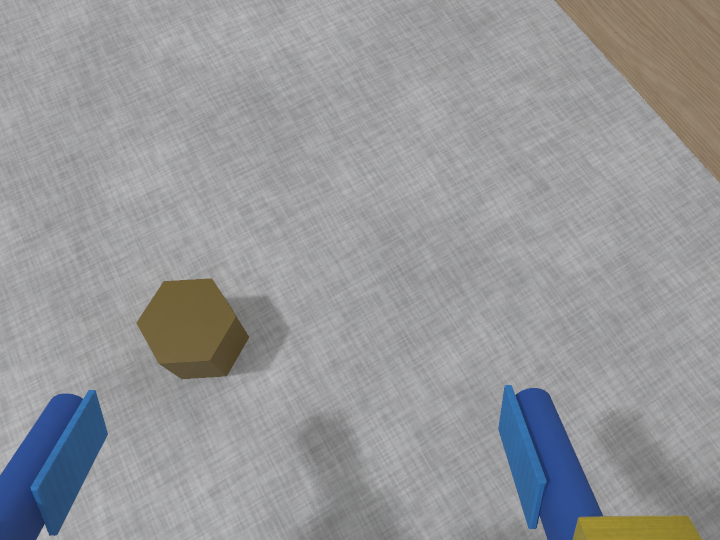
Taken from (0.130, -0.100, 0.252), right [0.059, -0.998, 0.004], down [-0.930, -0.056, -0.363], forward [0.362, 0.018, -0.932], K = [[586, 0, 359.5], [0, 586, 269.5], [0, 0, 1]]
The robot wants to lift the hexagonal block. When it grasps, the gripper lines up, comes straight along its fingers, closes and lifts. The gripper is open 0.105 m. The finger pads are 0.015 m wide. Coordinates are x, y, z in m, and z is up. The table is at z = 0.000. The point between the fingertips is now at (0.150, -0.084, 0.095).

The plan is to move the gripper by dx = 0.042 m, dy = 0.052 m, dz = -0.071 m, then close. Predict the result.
It's held firmly, and lifts cleanly.

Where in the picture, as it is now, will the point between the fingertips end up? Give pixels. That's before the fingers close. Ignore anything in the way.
(198, 320)

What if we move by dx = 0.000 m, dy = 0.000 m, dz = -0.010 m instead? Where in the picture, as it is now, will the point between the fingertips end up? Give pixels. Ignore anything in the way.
(306, 414)

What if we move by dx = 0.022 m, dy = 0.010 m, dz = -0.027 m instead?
(285, 348)

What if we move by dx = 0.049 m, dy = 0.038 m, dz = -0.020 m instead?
(205, 258)

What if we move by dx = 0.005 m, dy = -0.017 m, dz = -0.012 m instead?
(367, 401)

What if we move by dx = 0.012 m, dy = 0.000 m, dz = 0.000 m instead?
(306, 363)

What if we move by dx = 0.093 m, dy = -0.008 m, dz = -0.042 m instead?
(356, 181)

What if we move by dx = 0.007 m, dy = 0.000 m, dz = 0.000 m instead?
(304, 384)

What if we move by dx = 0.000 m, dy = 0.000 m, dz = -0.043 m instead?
(313, 427)
